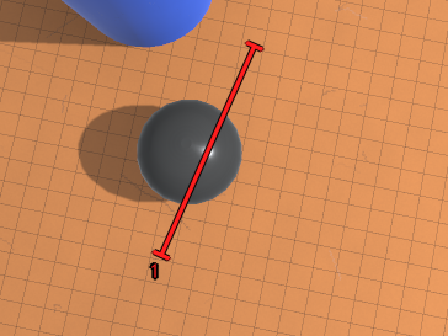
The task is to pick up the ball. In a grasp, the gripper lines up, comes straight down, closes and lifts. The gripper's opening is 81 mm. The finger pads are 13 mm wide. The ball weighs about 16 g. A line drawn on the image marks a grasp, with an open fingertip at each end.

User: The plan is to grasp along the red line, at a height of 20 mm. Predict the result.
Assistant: It's held firmly, and lifts cleanly.
